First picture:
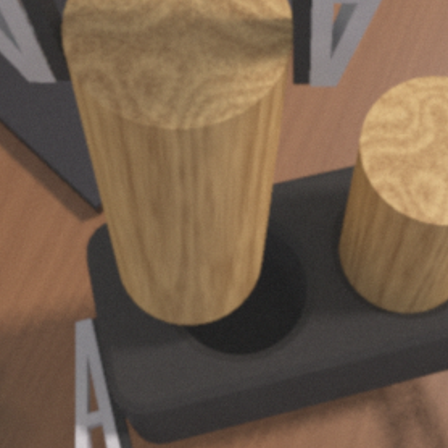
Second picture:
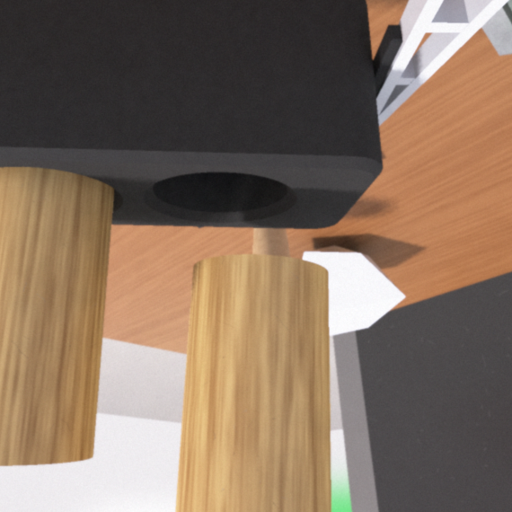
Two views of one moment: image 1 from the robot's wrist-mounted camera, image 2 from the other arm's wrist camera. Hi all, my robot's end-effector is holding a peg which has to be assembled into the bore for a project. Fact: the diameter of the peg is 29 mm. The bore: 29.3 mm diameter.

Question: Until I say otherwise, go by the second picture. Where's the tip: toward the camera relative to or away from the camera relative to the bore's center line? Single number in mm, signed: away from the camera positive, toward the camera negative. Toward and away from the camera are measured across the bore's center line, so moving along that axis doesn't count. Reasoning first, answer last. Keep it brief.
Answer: The second picture: tip at (260, 271), bore at (219, 200)
The first picture: tip at (190, 255), bore at (240, 285)
Let g be the gap along the axis, d the offset away from the second picture's camera, and s the offset to the right in the second picture
s ≈ 8.7 mm
In the second picture it looks 15.2 mm out along the axis: 0.95 g + 0.33 d - 0.01 s = 15.2
In the first picture it looks 7.0 mm out along the axis: 0.3 g + 0.93 d - 0.23 s = 7.0
Solving: g = 14.3 mm, d = 5.1 mm
Answer: 5.1

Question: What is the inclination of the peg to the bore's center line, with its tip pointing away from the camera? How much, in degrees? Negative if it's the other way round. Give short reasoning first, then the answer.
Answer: If it were straight, the peg would be seen about 78° from end-on
It's seen about 77° from end-on
Its back end leans 78 - 77 = 1° toward the camera, so its tip points away from the camera
Answer: 1

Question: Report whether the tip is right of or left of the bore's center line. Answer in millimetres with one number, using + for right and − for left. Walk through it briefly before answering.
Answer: Tip at (260, 271), bore at (219, 200)
Gap along the axis ≈ 14.5 mm
Pushed straight in, it lands at (259, 207)
Its miss has a component of 39.4 px right
Scale that way ≈ 4.53 px/mm
Offset = 39.4 / 4.53 = 8.7 mm
Answer: 8.7

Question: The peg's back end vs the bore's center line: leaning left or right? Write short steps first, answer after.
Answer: Tip at (260, 271)
30 mm back along its center line: (255, 421)
If it were straight, that would be at (262, 421)
The difference has a component of 7.2 px left
At about 5.08 px/mm, that's 7.2 / 5.08 = 1.4 mm
Its back end leans asin(1.4 / 30) = 3° that way, so its tip points right
Answer: left

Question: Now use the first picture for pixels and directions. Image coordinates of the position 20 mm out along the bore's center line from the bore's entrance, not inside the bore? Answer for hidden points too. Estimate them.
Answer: (237, 254)

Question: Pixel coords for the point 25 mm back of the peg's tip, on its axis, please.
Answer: (188, 209)

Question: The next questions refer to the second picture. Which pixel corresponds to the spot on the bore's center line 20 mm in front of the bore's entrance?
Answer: (218, 292)

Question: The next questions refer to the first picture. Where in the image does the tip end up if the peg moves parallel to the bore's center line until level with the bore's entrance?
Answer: (194, 277)
